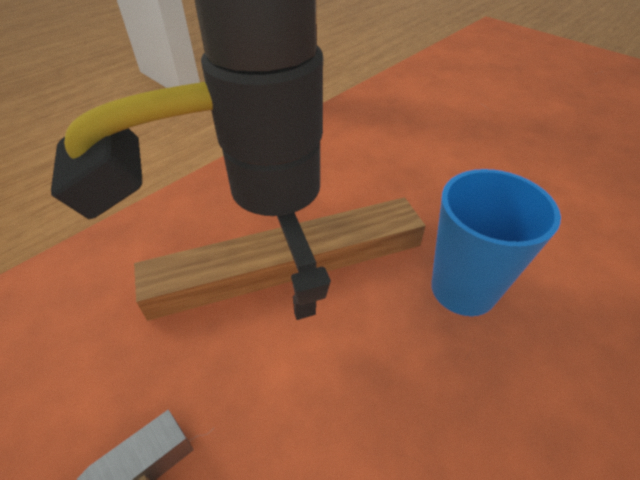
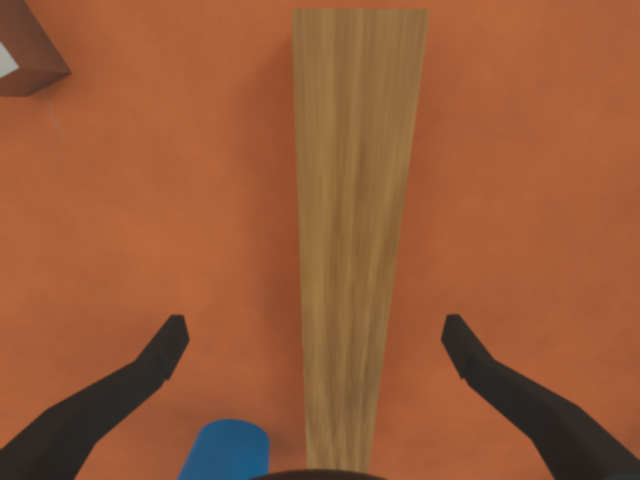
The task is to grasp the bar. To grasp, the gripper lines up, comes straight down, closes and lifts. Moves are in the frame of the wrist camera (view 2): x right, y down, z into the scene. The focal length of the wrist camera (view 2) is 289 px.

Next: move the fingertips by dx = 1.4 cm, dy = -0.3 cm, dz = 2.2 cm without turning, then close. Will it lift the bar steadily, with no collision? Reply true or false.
true
